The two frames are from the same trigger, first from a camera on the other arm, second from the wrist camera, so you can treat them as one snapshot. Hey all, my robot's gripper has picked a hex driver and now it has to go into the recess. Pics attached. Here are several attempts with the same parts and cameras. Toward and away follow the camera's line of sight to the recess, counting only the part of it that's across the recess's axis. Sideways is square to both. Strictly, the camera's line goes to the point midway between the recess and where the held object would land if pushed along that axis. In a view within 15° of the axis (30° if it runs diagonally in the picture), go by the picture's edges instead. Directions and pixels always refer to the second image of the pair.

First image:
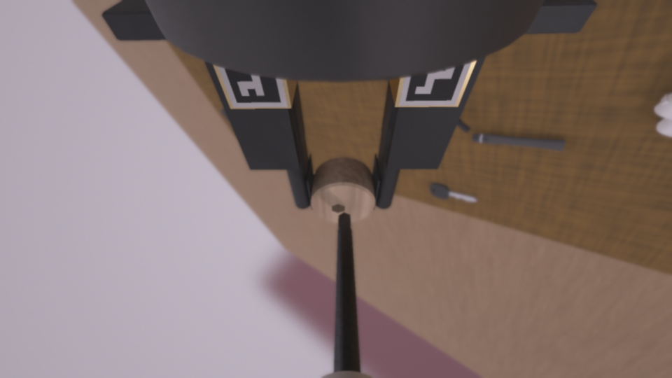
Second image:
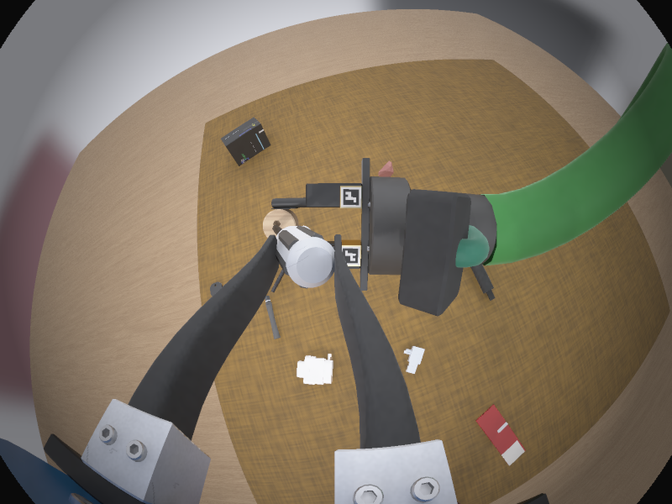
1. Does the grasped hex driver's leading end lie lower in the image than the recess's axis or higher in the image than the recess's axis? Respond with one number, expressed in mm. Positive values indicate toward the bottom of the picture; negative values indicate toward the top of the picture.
3
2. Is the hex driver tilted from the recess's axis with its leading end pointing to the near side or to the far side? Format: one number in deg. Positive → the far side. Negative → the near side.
19
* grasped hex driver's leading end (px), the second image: (275,228)
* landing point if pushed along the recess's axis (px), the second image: (277,227)
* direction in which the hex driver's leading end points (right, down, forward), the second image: [-0.37, -0.22, 0.90]
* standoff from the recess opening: 5 mm

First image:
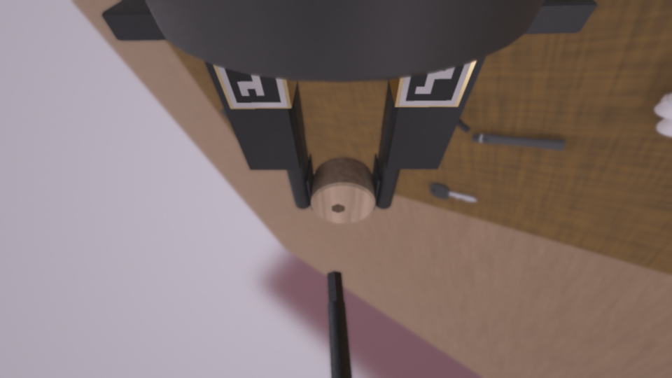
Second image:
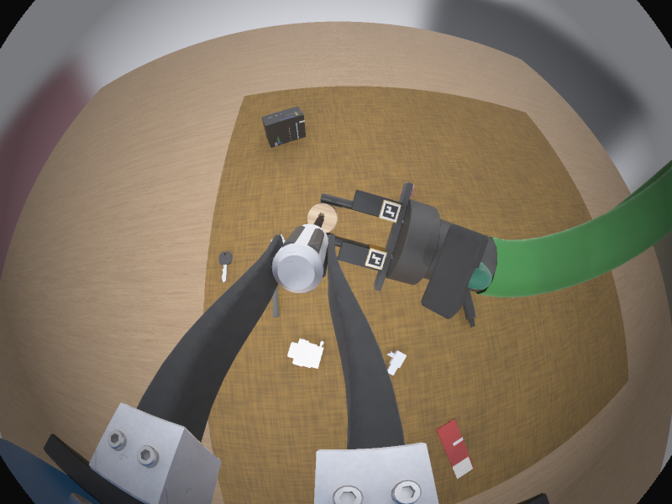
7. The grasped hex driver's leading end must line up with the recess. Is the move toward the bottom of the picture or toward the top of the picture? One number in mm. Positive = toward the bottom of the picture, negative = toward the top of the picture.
1
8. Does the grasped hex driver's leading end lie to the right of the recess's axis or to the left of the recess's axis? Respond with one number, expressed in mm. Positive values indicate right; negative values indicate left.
1
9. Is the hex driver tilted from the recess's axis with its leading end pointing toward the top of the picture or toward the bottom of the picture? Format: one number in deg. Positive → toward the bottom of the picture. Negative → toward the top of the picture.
-5
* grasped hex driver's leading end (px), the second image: (320,218)
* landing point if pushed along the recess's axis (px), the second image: (322,215)
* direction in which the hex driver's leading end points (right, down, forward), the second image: [0.03, -0.32, 0.95]
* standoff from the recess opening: 30 mm
